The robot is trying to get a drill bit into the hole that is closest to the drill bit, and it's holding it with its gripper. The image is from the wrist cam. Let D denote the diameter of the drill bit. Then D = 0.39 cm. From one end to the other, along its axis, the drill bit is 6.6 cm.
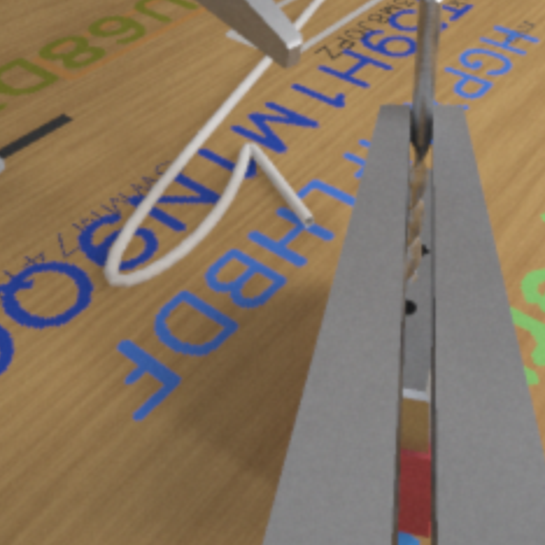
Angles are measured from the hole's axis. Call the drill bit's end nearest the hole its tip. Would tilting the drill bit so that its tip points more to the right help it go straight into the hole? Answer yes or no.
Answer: yes
